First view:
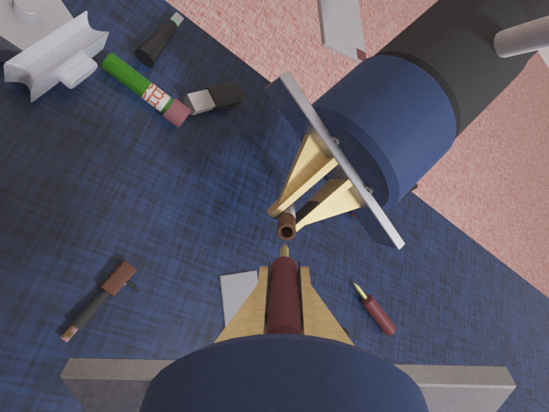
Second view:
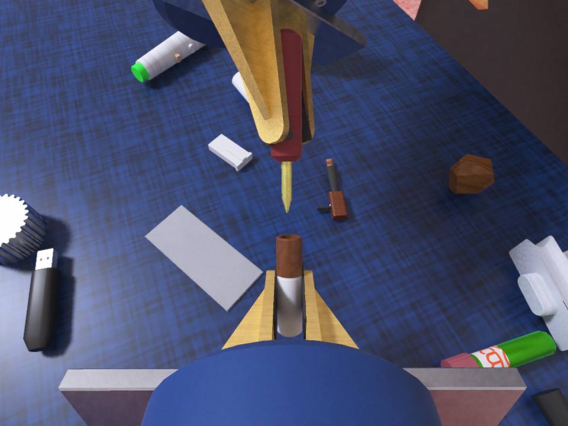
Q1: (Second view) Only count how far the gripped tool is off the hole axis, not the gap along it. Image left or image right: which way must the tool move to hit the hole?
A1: Image right
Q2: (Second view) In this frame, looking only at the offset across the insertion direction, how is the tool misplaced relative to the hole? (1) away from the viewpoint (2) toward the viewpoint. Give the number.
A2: 1
